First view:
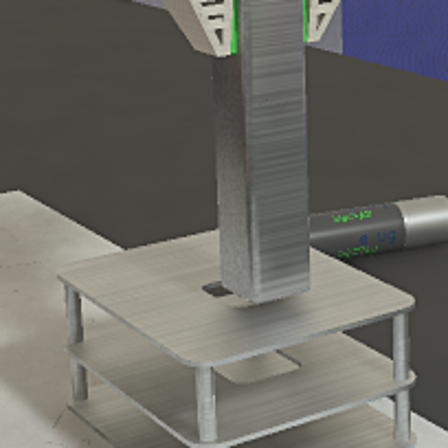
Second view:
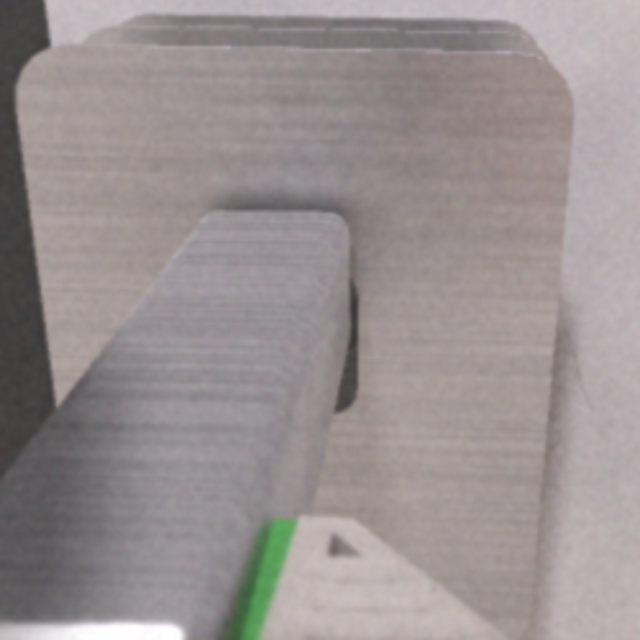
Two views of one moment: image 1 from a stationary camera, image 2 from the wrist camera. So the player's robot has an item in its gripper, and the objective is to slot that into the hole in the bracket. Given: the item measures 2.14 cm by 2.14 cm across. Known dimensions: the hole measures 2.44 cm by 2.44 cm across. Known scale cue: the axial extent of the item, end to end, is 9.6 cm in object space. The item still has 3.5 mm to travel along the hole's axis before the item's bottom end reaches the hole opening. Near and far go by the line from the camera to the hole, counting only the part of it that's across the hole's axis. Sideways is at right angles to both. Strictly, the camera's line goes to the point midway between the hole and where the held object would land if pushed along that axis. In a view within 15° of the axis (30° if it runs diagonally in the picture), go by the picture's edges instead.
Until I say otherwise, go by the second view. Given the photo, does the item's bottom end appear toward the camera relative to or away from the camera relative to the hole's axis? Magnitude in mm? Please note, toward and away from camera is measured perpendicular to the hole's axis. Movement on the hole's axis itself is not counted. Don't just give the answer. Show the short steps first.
The second view: tip at [277, 281], hole at [278, 342]
The first view: tip at [266, 288], hole at [250, 288]
Let g be the gap along the axis, d the offset away from the second view's camera, and s the offset to the right in the second view
s ≈ -3.4 mm
In the second view it looks -8.3 mm out along the axis: 0.4 g + 0.92 d + 0.02 s = -8.3
In the first view it looks -0.2 mm out along the axis: 0.94 g + 0.35 d - 0.05 s = -0.2
Solving: g = 3.5 mm, d = -10.5 mm
=> toward, 10.5 mm
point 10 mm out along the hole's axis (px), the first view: [248, 258]
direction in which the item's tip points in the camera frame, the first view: [0.01, 0.96, 0.26]
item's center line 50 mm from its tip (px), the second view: [207, 438]
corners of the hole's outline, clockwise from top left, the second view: [194, 264], [358, 268], [357, 415], [204, 410]
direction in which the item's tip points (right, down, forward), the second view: [0.05, -0.42, 0.90]
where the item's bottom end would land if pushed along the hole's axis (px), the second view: [280, 273]
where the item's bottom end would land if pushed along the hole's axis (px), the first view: [266, 299]
